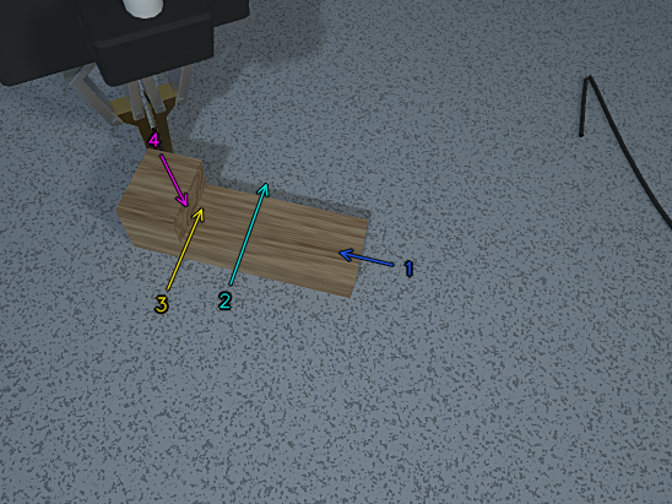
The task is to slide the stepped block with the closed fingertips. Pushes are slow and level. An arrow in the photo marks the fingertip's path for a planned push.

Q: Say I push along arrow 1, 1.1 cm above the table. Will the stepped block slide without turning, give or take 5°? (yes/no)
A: yes
